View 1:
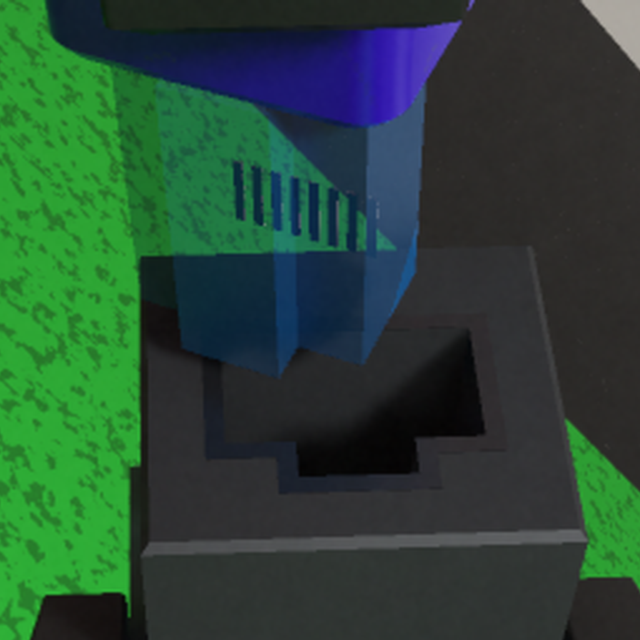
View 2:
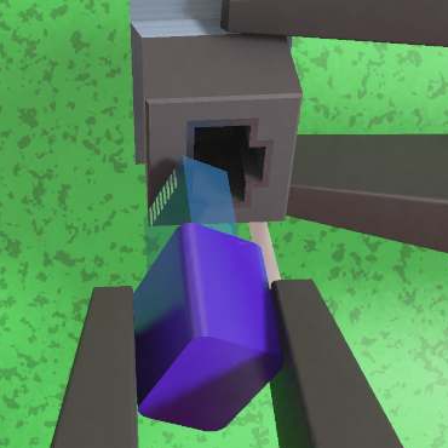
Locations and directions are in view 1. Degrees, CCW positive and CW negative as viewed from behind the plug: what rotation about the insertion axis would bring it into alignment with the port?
27°
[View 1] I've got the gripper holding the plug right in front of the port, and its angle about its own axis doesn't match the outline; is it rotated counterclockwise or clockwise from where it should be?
It's rotated 27° clockwise from where it should be.
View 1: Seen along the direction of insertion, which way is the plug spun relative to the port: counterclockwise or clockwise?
It's spun clockwise.
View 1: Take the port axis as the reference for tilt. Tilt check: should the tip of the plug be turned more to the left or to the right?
left
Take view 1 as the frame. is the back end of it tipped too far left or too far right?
left
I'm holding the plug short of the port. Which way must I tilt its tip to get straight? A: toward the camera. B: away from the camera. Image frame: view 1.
A
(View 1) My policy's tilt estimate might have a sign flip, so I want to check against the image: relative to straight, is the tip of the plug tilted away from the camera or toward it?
The tip is tilted away from the camera.
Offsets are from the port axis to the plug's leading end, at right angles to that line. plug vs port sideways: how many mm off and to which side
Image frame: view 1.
3.7 mm, left
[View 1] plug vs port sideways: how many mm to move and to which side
3.7 mm, right
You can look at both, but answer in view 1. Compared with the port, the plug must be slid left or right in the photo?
Right
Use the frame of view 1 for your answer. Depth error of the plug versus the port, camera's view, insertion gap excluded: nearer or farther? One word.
farther
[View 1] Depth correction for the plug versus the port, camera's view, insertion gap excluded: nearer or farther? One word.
nearer
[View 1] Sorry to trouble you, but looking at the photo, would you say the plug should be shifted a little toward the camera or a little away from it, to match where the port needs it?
toward
